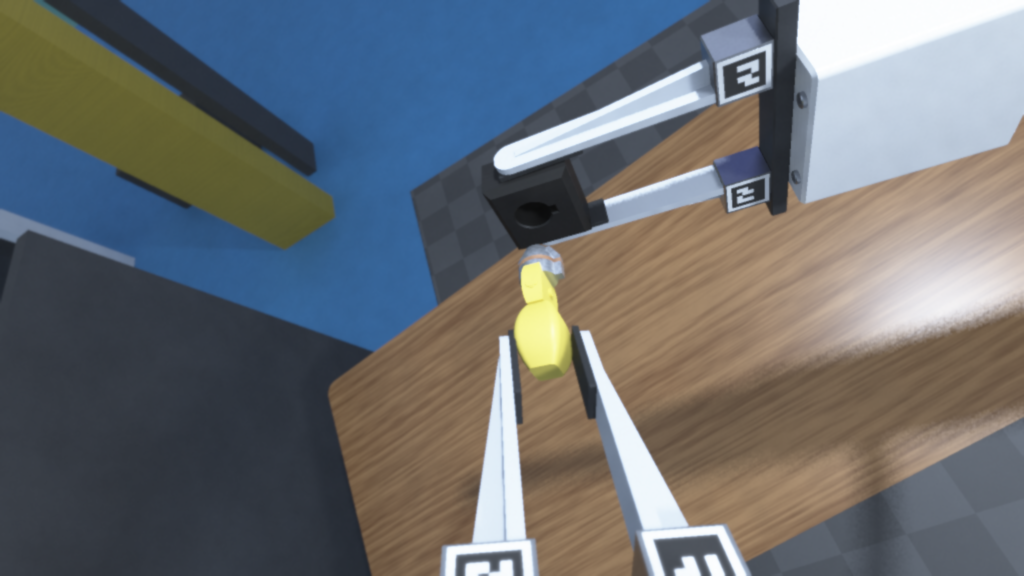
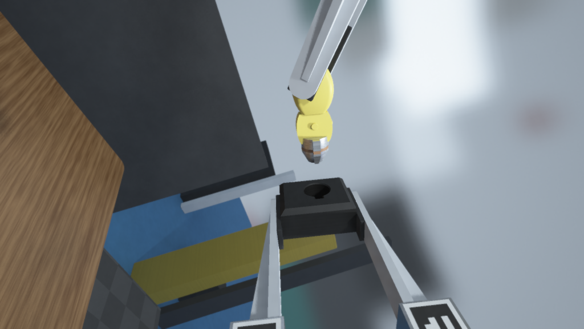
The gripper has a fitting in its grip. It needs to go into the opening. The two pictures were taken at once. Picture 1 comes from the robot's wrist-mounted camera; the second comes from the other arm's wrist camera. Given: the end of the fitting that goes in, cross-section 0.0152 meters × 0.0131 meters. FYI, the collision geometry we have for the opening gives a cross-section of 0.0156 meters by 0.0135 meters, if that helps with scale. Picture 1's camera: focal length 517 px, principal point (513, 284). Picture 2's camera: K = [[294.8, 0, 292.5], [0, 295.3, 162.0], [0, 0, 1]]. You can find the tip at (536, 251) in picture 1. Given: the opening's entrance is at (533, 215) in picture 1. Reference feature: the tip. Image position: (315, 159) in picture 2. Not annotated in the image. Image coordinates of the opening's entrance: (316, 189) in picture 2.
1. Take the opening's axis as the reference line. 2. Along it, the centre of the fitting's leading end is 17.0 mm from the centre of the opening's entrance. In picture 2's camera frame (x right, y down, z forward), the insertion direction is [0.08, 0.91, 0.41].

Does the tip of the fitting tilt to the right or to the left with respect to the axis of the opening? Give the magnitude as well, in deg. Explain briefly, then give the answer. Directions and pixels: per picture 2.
Tip at (315, 159)
20 mm back along its center line: (313, 121)
If it were straight, that would be at (313, 121)
The difference has a component of 0.0 px to the right
At about 2.12 px/mm, that's 0.0 / 2.12 = 0.0 mm
Its tail end leans asin(0.0 / 20) = 0° that way
Answer: 0°

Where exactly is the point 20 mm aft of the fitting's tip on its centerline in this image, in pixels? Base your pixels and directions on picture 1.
(540, 299)

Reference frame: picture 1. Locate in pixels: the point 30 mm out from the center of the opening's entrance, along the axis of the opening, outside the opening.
(539, 282)

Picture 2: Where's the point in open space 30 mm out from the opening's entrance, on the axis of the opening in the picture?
(313, 135)

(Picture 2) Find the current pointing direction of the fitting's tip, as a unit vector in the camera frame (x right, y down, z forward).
[0.08, 0.91, 0.41]

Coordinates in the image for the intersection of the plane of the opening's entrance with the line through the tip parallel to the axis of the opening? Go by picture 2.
(317, 189)

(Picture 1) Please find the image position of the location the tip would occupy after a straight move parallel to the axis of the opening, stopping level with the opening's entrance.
(533, 215)
